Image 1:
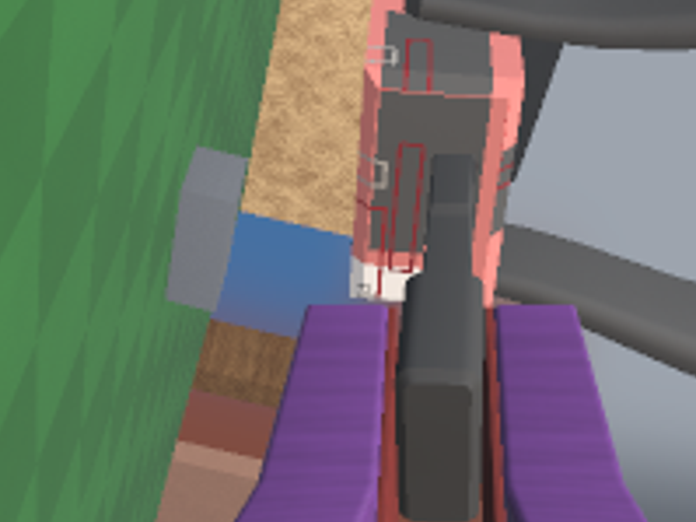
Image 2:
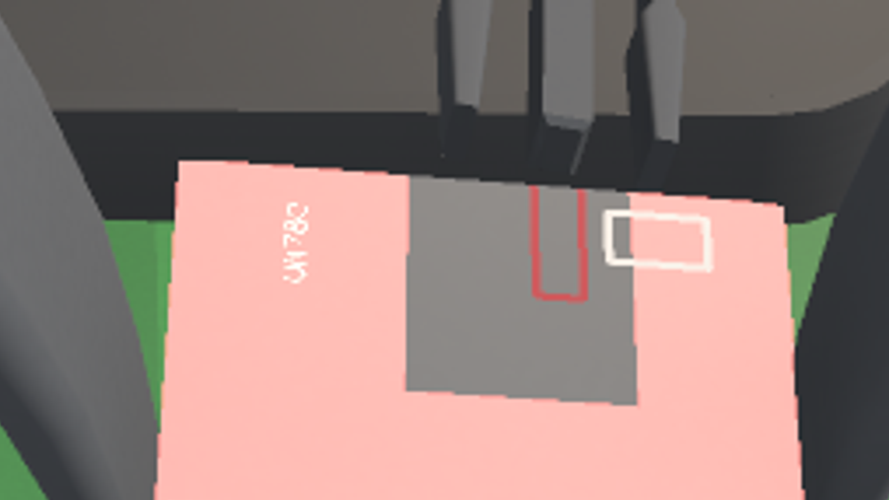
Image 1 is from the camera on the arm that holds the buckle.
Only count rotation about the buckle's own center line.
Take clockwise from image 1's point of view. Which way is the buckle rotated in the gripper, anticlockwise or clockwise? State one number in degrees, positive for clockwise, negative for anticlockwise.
0
